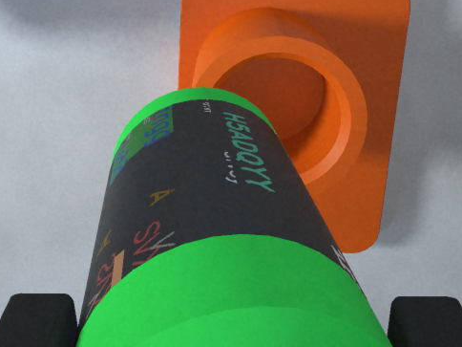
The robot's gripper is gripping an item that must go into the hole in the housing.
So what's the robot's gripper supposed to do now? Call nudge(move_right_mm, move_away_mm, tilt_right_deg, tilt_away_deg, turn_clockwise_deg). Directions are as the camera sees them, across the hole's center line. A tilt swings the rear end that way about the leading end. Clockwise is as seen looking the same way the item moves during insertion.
nudge(18.3, 6.0, -8, -1, 0)

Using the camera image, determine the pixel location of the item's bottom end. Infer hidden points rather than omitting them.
(197, 162)

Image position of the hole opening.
(276, 123)

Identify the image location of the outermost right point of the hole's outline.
(343, 118)

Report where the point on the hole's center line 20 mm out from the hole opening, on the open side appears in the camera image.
(287, 166)

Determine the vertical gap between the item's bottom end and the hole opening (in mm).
26.4 mm

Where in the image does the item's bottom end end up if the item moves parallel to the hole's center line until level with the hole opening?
(203, 106)

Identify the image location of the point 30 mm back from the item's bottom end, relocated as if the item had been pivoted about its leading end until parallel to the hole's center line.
(184, 285)

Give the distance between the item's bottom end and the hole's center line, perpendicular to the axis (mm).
19.3 mm
